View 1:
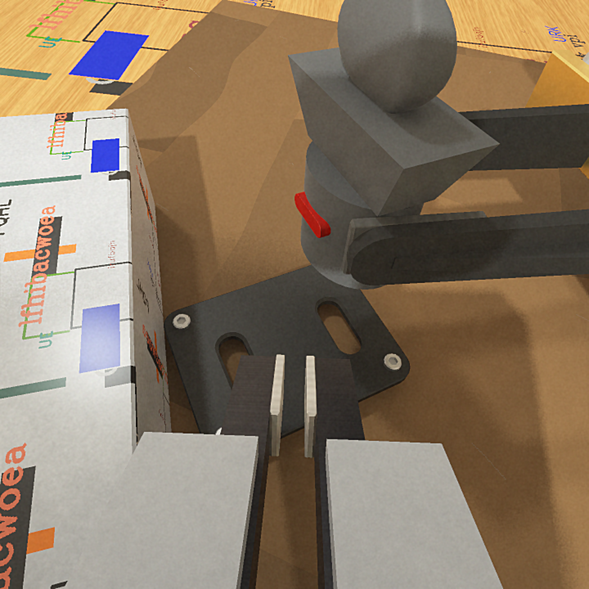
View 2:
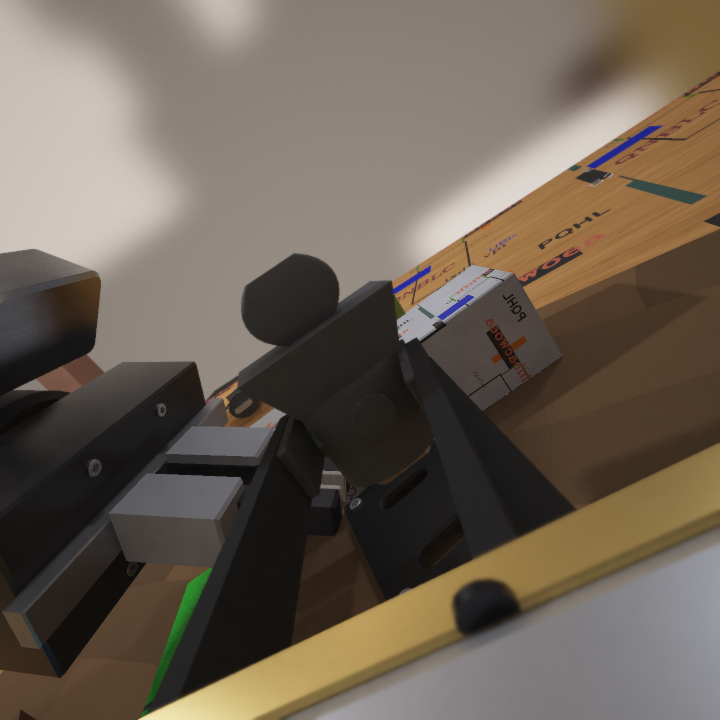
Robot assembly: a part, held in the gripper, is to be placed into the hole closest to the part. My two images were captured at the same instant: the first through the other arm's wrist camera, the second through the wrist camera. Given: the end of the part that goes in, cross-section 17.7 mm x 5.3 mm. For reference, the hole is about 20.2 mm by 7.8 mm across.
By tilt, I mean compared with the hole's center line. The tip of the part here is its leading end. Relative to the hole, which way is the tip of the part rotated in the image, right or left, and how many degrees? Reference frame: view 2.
Left, 3 degrees
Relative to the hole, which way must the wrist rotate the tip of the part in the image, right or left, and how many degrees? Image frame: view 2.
Right, 3 degrees
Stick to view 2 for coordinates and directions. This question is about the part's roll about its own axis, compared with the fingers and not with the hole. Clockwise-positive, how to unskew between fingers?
+17°
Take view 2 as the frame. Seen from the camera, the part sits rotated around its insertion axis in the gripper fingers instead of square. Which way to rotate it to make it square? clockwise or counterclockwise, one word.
clockwise
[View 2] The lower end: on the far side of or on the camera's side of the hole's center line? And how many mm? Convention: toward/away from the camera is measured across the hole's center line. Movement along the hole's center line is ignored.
0 mm
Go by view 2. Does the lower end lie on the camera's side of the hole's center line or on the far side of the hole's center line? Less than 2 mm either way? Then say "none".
none
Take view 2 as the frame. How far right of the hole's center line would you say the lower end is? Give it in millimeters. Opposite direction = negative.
4
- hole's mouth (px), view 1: [339, 324]
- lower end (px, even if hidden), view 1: [346, 262]
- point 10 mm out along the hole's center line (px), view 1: [344, 306]
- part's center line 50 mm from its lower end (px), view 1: [389, 55]
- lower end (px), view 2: [404, 464]
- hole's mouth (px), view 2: [445, 537]
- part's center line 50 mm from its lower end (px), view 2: [295, 306]
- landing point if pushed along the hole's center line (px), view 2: [455, 528]
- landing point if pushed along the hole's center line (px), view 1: [332, 315]
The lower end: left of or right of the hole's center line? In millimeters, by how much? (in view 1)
left, 3 mm
